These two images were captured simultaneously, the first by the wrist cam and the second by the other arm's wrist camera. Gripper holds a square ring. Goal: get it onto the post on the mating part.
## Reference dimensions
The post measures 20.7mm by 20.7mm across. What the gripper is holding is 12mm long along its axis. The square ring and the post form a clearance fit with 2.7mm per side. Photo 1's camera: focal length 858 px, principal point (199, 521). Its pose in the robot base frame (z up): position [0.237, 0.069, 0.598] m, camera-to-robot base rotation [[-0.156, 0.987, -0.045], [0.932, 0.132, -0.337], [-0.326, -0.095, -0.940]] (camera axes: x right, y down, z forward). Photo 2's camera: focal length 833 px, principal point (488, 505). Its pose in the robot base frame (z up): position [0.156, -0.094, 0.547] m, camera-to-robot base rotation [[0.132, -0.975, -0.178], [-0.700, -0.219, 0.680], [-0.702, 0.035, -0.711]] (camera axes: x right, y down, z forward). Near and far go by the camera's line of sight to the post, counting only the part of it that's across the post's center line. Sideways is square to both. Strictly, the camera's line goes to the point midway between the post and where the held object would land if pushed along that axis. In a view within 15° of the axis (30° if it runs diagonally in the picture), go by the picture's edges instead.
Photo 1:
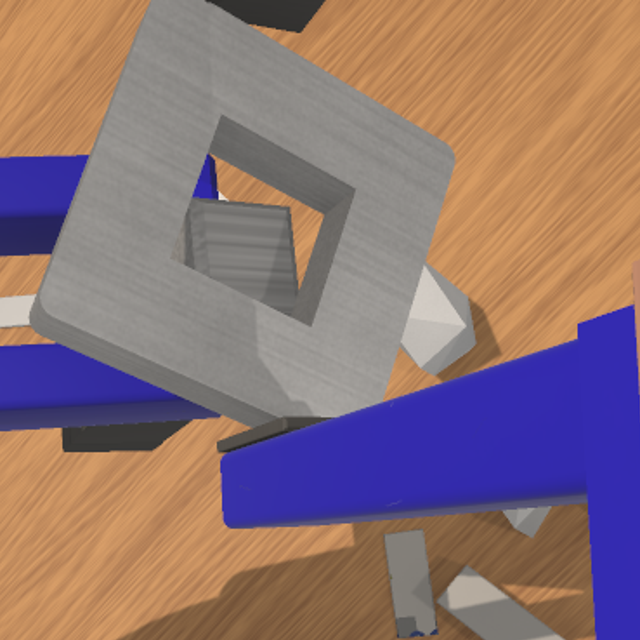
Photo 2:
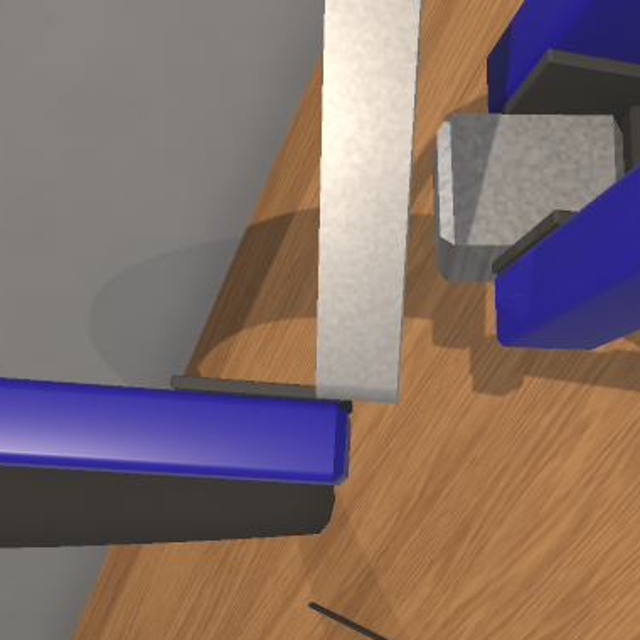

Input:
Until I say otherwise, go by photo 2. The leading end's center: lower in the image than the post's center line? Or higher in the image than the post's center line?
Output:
Higher
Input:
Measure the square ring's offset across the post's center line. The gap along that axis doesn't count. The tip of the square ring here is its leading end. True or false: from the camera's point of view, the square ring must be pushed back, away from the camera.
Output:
True
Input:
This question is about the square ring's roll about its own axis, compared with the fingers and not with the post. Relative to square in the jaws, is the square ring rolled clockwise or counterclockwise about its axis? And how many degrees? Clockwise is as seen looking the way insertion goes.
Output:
22 degrees clockwise
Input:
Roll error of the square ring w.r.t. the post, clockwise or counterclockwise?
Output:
Clockwise
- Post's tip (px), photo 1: (249, 250)
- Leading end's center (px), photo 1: (240, 246)
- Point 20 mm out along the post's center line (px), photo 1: (299, 196)
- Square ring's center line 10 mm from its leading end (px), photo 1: (263, 225)
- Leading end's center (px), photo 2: (410, 184)
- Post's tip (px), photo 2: (436, 203)
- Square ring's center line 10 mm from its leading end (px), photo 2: (348, 178)
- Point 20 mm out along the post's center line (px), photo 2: (316, 203)
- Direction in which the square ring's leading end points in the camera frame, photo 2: [0.99, 0.06, 0.12]
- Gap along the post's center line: 4.4 mm
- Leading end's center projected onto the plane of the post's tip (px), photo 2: (437, 184)
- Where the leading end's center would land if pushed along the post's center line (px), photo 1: (230, 257)
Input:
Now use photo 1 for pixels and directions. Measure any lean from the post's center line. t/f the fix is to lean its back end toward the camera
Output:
false
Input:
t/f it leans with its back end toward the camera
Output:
true
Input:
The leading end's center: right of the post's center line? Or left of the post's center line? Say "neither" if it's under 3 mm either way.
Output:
neither
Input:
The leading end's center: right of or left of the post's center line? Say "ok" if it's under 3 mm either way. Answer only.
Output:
ok
